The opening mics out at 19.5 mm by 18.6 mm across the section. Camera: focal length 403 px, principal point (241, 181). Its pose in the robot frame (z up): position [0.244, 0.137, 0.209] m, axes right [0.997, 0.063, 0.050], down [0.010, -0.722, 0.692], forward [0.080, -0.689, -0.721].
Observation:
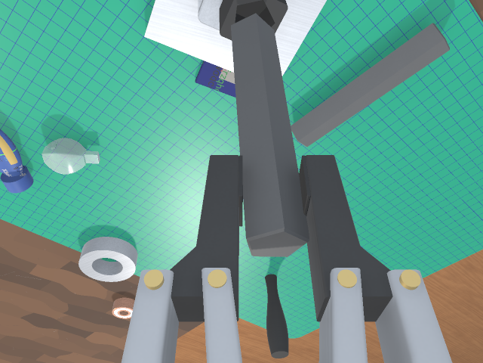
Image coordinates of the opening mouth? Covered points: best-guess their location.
(253, 20)

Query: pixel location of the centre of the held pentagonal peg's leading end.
(251, 32)

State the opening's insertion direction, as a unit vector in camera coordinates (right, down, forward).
[-0.05, -0.69, 0.72]

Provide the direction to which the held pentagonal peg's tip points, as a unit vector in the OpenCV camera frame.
[-0.06, -0.82, 0.57]

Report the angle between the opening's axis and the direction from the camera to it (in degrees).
23°

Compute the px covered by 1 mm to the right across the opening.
2.2

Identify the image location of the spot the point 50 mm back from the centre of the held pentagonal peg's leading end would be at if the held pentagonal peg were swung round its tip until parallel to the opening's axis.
(261, 94)

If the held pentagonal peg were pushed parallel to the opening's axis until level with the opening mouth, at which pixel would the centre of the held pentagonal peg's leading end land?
(249, 21)

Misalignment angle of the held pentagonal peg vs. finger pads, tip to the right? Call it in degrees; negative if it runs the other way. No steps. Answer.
-3

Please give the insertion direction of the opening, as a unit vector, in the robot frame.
[0.00, 0.00, -1.00]

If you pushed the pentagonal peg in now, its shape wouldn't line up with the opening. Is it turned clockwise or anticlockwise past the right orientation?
It's turned anticlockwise past it.

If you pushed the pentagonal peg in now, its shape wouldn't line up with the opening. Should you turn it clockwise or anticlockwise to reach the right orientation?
Turn it clockwise.

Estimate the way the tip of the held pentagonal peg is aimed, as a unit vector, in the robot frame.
[-0.02, 0.20, -0.98]

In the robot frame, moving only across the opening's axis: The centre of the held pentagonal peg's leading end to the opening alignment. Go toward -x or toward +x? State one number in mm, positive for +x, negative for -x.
1.8

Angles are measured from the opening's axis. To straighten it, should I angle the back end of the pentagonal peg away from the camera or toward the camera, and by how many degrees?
Toward the camera, 11 degrees

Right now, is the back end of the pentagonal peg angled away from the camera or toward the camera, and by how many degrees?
Away from the camera, 11 degrees
